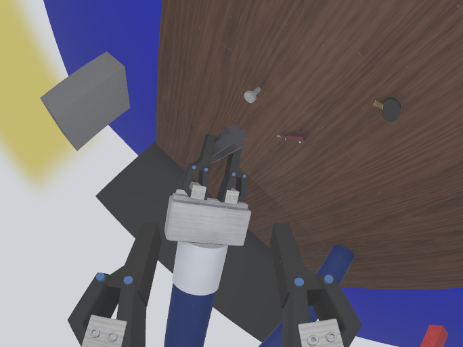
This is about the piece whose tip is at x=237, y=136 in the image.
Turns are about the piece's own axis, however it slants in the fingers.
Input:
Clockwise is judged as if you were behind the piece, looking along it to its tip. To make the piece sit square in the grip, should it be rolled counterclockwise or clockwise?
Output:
Counterclockwise

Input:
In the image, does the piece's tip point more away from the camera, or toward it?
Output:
Toward
